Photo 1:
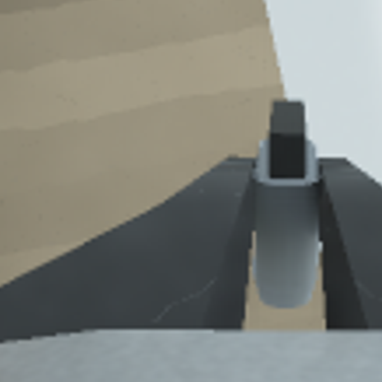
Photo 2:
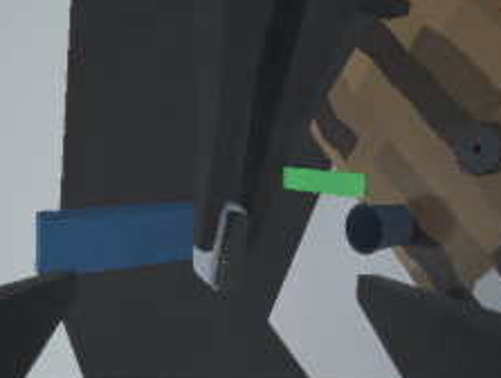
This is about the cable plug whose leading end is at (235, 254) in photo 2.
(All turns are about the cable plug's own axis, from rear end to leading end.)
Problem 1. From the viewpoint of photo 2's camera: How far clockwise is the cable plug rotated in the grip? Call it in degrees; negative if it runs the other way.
0.0
